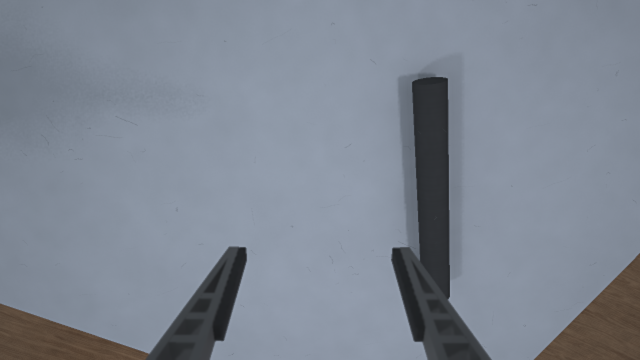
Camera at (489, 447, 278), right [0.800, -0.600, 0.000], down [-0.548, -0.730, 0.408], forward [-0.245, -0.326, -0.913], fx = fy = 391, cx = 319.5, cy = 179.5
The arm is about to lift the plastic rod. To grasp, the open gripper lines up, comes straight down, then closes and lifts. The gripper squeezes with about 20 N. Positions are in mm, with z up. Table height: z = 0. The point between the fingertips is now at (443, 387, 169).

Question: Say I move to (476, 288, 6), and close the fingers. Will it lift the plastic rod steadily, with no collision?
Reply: Yes

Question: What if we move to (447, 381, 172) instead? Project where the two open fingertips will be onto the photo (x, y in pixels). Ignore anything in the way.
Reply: (266, 265) and (412, 265)

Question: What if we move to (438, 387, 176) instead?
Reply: (230, 273) and (380, 273)

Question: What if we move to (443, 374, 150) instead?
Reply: (277, 247) and (401, 247)

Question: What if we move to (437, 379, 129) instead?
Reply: (265, 219) and (375, 219)

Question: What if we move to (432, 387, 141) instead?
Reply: (238, 226) and (356, 226)
